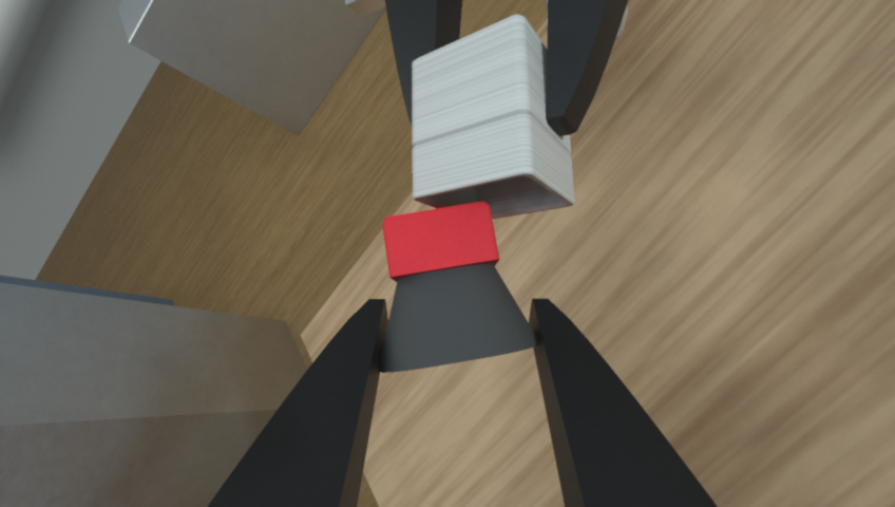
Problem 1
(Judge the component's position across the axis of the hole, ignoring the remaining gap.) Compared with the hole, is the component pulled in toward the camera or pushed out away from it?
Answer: Pushed out
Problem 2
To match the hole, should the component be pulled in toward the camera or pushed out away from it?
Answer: Pulled in
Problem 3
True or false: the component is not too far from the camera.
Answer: False
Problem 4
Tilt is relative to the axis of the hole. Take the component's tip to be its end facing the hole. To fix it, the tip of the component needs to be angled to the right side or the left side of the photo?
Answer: It needs to be angled to the right side.
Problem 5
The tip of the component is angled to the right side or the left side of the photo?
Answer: It is angled to the left side.
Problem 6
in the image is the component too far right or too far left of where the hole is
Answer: too far left
